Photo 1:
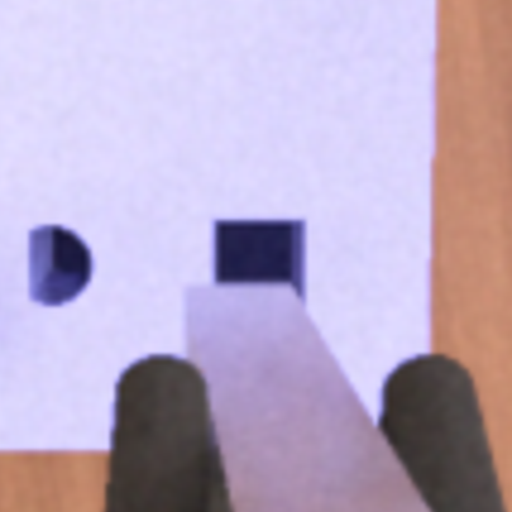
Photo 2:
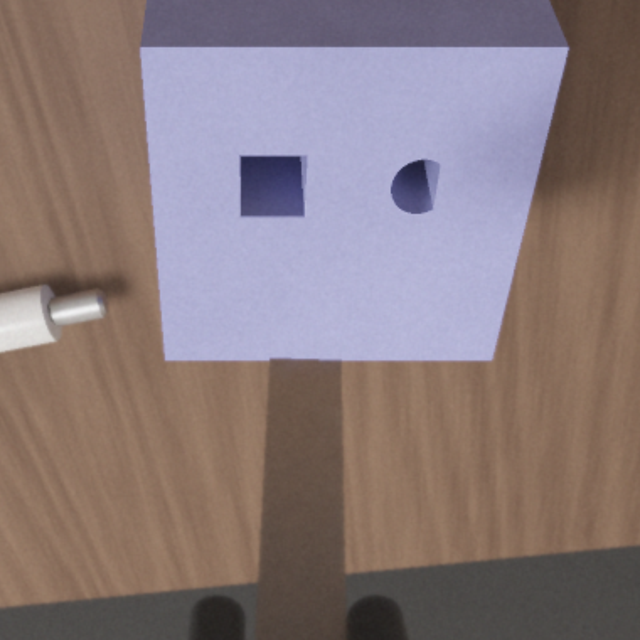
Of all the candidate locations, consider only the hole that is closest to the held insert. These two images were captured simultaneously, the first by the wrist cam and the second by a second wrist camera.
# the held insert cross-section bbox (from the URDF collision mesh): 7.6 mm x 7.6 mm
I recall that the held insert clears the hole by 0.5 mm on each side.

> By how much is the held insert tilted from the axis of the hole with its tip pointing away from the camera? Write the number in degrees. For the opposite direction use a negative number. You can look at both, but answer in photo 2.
2
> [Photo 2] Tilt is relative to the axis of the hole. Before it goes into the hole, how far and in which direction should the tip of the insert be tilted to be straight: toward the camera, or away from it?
2° toward the camera
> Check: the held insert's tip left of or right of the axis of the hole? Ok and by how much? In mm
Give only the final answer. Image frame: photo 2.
right, 2.7 mm
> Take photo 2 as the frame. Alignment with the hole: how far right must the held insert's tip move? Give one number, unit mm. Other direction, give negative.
-2.7
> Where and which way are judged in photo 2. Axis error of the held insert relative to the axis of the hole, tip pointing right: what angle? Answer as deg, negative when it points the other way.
3
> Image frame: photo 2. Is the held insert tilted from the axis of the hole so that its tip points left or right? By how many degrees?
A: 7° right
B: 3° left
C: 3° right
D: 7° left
C
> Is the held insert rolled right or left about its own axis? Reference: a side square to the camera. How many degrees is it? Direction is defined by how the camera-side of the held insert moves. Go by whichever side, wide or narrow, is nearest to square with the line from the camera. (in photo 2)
right, 2°
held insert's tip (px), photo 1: [237, 337]
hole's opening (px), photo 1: [258, 265]
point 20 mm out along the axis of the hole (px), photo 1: [264, 293]
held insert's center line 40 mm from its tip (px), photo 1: [289, 487]
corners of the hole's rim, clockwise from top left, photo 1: [212, 219], [304, 219], [303, 310], [212, 310]
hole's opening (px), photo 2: [273, 187]
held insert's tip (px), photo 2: [303, 386]
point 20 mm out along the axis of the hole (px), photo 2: [276, 278]
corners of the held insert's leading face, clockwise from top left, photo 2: [269, 356], [341, 358], [336, 414], [268, 411]
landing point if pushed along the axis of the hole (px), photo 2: [293, 184]
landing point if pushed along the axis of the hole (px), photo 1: [230, 269]
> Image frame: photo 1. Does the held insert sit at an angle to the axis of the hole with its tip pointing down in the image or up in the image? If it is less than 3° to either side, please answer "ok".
ok
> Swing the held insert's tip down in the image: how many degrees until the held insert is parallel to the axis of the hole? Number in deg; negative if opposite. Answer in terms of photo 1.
1
